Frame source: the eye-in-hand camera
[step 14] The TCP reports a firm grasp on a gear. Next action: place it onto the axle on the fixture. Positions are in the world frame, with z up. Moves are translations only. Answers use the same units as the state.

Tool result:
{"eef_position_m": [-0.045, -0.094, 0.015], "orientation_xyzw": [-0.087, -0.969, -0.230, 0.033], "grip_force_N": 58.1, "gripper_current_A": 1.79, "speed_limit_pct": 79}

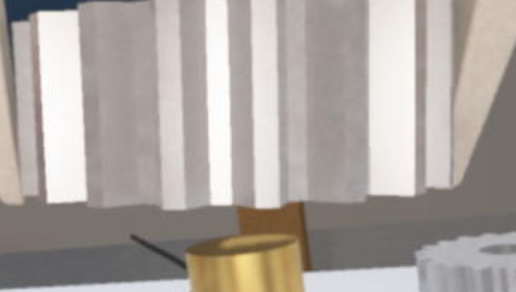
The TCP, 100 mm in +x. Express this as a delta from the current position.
[0.100, 0.000, 0.000]
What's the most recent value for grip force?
58.1 N
